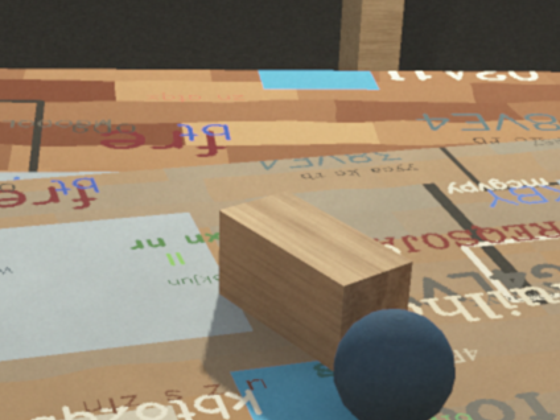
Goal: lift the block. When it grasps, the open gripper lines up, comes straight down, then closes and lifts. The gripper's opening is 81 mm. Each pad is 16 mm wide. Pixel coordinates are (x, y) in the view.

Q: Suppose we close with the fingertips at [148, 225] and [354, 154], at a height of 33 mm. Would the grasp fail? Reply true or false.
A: true
